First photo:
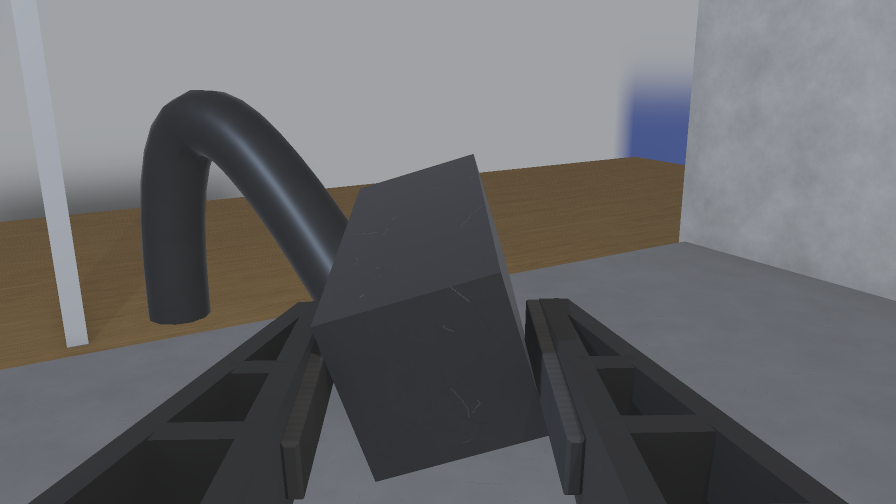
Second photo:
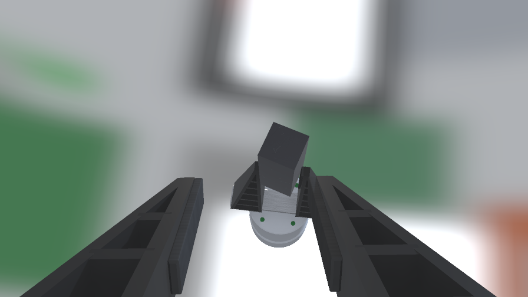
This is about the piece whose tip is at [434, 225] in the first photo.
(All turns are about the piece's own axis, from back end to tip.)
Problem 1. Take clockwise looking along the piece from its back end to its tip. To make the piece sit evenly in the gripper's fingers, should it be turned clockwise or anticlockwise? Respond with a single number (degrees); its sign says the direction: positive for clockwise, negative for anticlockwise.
+17
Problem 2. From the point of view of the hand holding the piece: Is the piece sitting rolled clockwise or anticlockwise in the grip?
anticlockwise
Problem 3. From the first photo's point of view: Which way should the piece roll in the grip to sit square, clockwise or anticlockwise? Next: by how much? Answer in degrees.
clockwise, 17°
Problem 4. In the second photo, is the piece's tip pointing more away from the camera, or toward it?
toward
